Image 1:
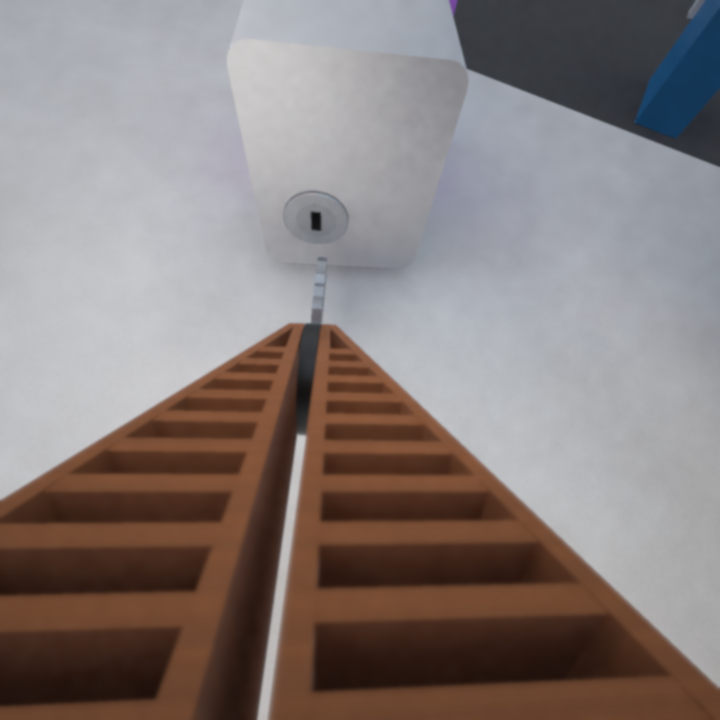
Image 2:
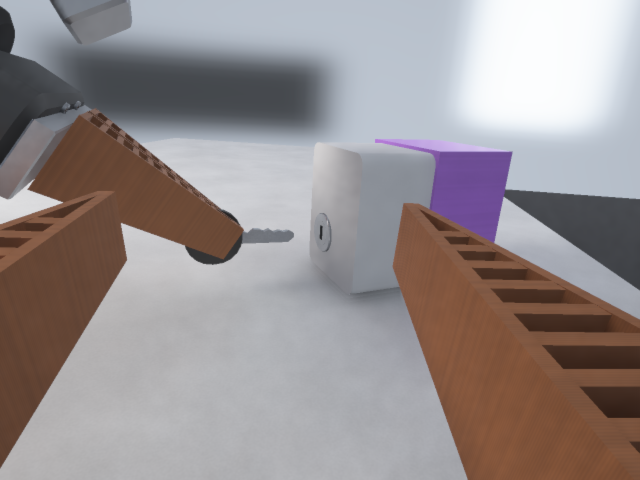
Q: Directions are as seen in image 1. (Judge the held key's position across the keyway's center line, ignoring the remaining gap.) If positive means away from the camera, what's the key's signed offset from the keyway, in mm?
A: -1.4 mm
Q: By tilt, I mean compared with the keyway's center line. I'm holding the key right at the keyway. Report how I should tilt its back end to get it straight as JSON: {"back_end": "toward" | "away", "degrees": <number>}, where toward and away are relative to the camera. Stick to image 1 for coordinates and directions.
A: {"back_end": "away", "degrees": 2}
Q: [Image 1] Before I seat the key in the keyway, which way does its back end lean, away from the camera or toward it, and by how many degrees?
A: Toward the camera, by 2 degrees.
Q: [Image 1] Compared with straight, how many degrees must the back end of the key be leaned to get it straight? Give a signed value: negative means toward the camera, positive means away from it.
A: +2°
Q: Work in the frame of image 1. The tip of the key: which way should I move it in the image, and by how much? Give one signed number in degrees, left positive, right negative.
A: 2°
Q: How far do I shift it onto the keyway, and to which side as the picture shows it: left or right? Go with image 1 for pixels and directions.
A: 2.7 mm to the left
